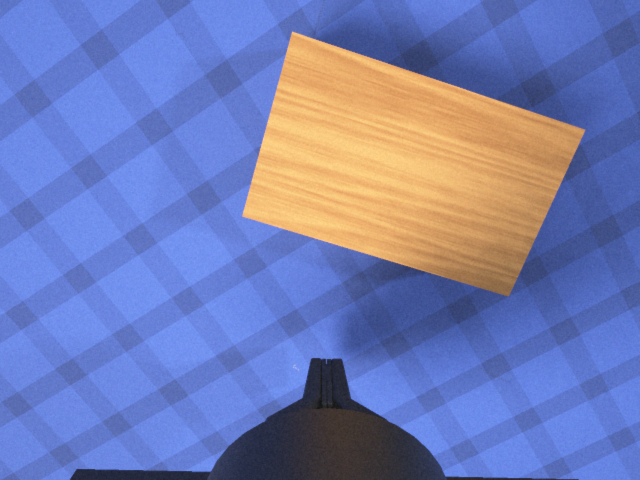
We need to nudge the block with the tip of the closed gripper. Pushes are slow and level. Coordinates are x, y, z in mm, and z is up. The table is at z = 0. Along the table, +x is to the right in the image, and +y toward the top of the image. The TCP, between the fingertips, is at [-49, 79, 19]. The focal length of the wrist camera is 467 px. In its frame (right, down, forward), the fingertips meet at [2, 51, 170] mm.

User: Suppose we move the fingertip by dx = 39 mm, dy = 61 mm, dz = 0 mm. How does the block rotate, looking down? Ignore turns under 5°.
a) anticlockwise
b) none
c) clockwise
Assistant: a

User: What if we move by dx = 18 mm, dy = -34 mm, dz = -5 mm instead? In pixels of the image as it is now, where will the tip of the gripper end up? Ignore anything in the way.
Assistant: [370, 448]
